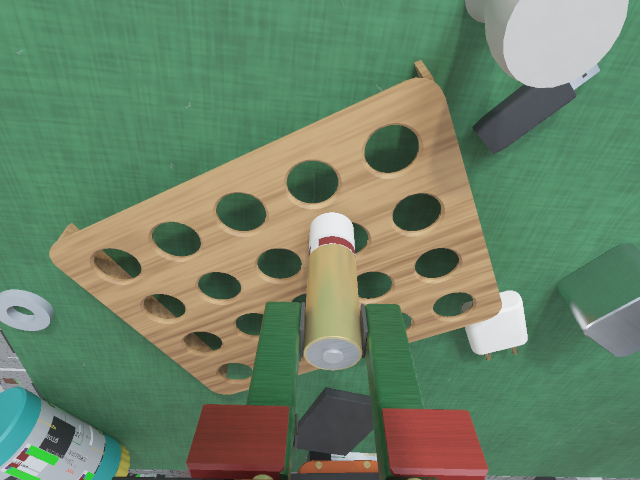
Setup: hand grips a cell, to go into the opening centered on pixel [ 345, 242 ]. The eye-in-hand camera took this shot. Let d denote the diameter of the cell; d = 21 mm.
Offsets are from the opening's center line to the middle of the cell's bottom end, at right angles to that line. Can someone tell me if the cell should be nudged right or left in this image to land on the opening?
It should be nudged right.

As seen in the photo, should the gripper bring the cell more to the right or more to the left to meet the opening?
It should bring it more to the right.

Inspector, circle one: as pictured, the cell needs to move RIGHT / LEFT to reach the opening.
Right

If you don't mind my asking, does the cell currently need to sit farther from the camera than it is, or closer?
farther

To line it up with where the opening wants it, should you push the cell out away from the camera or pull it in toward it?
Push out

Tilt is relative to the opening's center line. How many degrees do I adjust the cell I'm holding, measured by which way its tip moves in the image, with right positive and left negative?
-2.6°

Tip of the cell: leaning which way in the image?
Right

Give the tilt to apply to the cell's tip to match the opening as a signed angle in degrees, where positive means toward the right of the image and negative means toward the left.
-2.6°
